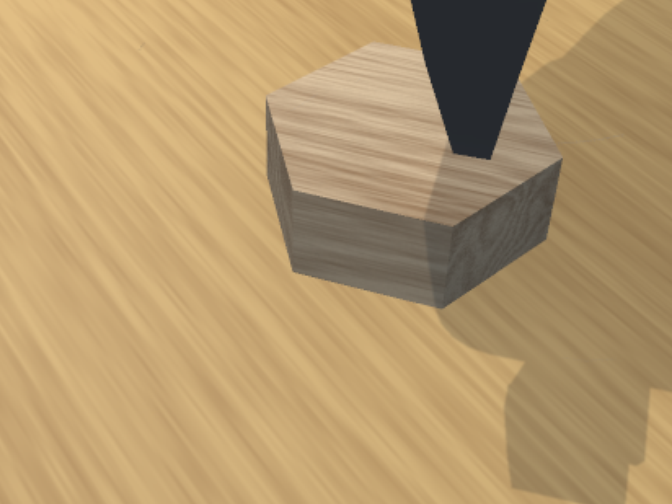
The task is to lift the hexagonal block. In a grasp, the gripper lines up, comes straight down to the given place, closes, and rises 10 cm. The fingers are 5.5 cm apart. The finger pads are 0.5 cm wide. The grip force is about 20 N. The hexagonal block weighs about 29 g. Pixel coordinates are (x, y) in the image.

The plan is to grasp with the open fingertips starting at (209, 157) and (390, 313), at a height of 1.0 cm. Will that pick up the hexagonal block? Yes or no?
No
